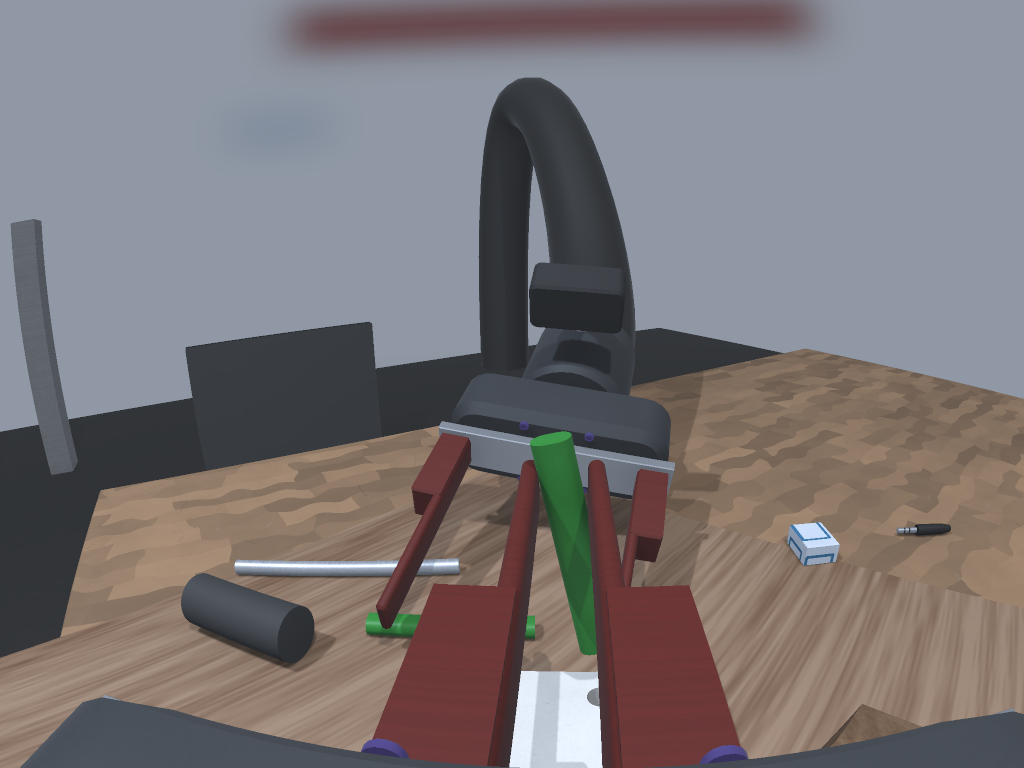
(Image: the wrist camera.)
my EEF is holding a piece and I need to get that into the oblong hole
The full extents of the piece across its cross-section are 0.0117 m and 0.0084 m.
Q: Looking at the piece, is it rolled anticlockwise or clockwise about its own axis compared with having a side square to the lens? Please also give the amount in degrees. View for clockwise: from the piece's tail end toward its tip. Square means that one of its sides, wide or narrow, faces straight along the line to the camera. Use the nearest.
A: clockwise, 6 deg

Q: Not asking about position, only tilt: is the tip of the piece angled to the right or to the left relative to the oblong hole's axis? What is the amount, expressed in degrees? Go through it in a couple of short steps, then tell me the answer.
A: Tip at [597, 646]
50 mm back along its center line: [568, 517]
If it were straight, that would be at [603, 513]
The difference has a component of 35.1 px to the left
At about 3.47 px/mm, that's 35.1 / 3.47 = 10.1 mm
Its tail end leans asin(10.1 / 50) = 12° that way, so its tip points to the right
=> right, 12 deg

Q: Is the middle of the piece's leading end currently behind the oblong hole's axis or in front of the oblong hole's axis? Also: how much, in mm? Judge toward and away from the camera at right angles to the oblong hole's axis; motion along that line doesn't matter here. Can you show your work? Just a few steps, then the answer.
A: Tip at [597, 646], oblong hole at [605, 696]
Gap along the axis ≈ 17.6 mm
Pushed straight in, it lands at [594, 683]
Its miss has a component of 13.0 px away from the viewer
Scale that way ≈ 2.0 px/mm
Offset = 13.0 / 2.0 = 6.5 mm
=> behind, 6.5 mm
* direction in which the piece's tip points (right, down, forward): [0.23, 0.94, 0.24]
